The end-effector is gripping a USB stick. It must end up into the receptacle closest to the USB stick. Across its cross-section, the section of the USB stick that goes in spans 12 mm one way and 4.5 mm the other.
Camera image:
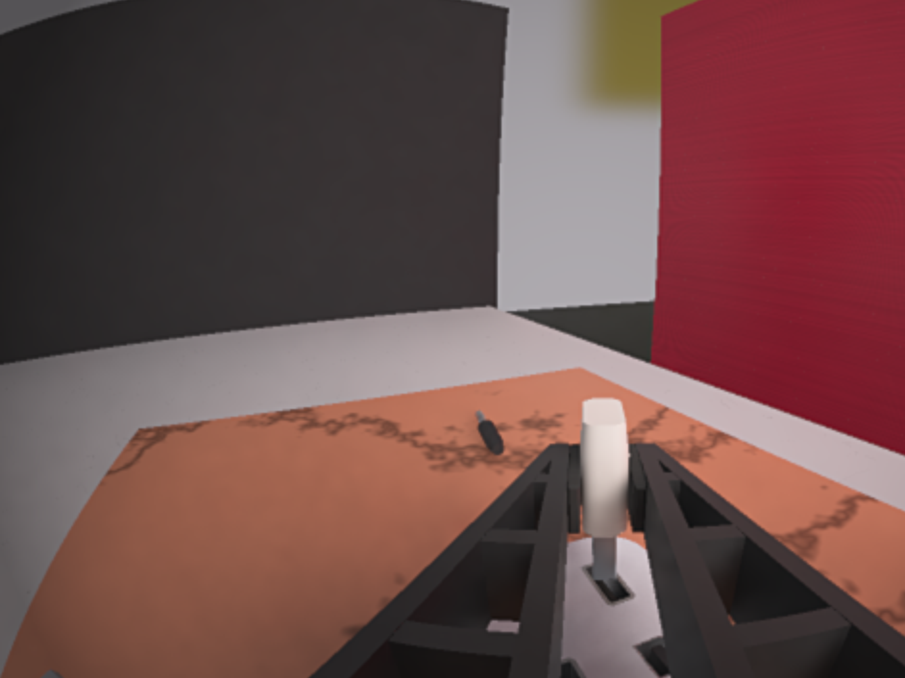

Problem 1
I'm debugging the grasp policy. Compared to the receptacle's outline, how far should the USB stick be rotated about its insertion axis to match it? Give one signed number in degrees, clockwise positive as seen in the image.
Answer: -25°

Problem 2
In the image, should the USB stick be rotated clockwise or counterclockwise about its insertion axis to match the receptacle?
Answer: counterclockwise

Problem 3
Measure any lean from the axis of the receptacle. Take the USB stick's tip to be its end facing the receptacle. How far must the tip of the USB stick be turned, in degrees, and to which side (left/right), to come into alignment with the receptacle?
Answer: 3 degrees, left

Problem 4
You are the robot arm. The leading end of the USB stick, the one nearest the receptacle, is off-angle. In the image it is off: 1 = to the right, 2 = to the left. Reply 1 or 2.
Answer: 1

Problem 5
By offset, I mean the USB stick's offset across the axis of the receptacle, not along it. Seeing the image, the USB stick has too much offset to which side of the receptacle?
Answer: The left

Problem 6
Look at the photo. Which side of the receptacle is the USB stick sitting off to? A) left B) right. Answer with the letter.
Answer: A

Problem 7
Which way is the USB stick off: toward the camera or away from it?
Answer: Toward the camera, 1.9 mm.

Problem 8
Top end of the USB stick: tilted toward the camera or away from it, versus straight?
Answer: Away
